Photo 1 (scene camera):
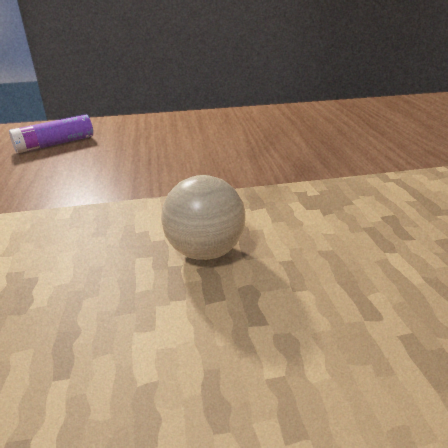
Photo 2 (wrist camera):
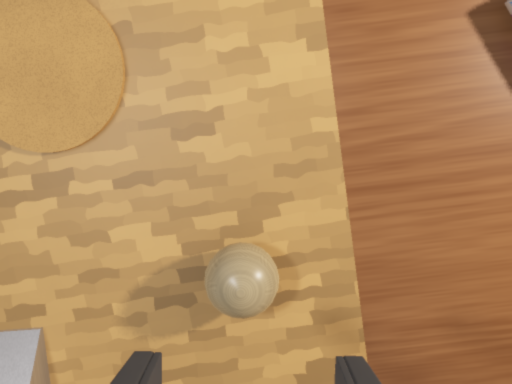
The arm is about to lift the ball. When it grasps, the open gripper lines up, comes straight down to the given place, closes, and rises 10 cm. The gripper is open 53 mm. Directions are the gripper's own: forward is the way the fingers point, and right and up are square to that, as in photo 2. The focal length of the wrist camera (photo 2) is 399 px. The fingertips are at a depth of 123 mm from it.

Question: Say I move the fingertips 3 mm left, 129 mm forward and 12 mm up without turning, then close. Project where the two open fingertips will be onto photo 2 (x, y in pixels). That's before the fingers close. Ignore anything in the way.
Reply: (203, 239) and (288, 241)

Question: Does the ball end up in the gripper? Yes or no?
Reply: No
